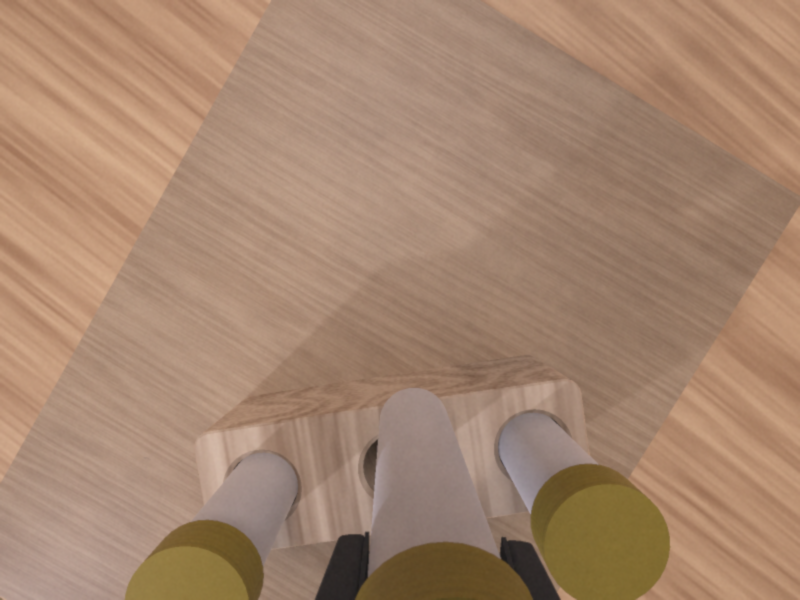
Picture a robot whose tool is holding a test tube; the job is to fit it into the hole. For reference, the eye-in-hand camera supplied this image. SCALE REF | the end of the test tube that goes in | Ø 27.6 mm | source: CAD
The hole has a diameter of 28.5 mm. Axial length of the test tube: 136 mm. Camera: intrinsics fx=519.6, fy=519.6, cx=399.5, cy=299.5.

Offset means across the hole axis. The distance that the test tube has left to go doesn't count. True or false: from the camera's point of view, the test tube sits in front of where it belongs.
True
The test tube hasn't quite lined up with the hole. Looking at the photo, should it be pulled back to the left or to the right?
It should be pulled back to the left.
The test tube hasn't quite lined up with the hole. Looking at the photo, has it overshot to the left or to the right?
It has overshot to the right.
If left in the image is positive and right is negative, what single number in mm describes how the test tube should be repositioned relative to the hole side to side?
+7 mm
